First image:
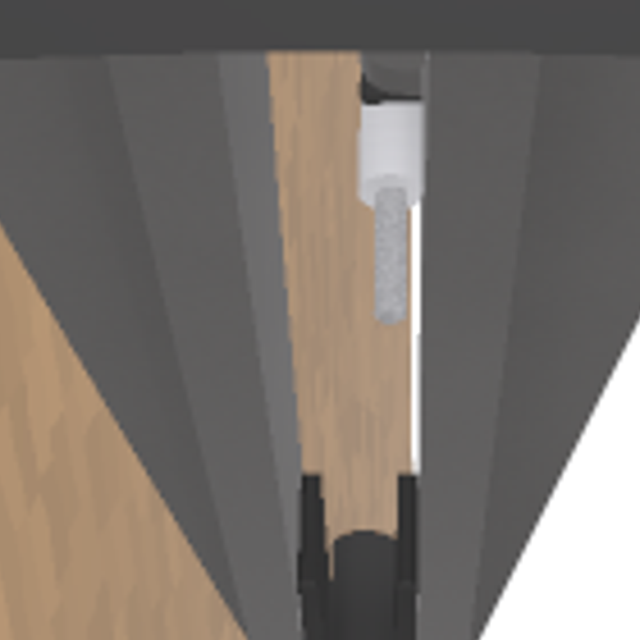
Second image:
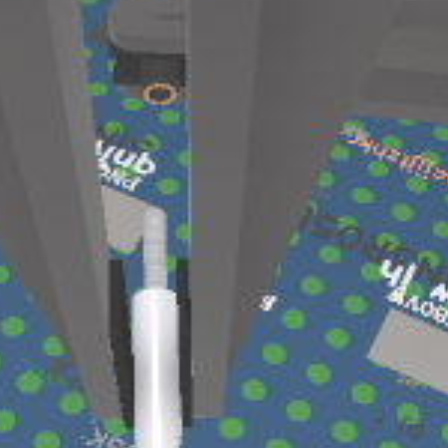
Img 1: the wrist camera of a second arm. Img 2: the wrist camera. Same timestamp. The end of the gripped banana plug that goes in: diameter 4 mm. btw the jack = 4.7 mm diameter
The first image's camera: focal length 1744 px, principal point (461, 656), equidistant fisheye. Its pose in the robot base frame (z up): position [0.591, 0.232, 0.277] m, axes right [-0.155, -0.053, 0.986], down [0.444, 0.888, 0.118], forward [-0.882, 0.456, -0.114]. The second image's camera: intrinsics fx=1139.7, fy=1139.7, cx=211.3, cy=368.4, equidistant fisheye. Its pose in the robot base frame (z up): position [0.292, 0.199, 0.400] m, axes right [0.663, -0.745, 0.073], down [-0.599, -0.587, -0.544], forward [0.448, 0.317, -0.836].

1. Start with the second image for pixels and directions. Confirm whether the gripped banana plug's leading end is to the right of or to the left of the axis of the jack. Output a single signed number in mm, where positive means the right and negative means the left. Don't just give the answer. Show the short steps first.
Tip at (154, 212), jack at (160, 94)
Gap along the axis ≈ 29.3 mm
Pushed straight in, it lands at (153, 87)
Its miss has a component of 6.4 px to the left
Scale that way ≈ 5.05 px/mm
Offset = 6.4 / 5.05 = 1.3 mm
Answer: -1.3

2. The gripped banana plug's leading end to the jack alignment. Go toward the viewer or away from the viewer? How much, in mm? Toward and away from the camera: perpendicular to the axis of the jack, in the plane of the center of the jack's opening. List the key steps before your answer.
The second image: tip at (154, 212), jack at (160, 94)
The first image: tip at (390, 318), jack at (365, 542)
Let g be the gap along the axis, d the offset away from the second image's camera, and s the offset to the right in the second image
s ≈ -1.3 mm
In the second image it looks 21.7 mm out along the axis: 0.79 g + 0.61 d = 21.7
In the first image it looks 2.5 mm across the axis (right is positive): -1.0 d - 0.08 s = 2.5
Solving: g = 29.3 mm, d = -2.4 mm
Answer: 2.4 mm away

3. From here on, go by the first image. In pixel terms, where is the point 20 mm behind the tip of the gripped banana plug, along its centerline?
(391, 179)

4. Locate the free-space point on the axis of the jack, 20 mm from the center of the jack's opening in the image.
(368, 382)

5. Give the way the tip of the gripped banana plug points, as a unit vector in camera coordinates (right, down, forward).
[0.01, 0.95, -0.33]

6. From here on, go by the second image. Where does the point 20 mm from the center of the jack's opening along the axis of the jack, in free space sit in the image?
(160, 177)

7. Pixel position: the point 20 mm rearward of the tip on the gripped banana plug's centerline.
(155, 309)

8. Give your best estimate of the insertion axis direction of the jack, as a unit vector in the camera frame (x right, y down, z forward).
[-0.03, -0.91, 0.41]

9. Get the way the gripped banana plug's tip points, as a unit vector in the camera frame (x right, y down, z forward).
[-0.03, -0.92, 0.40]

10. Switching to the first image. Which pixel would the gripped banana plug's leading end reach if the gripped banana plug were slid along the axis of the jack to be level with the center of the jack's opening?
(388, 546)
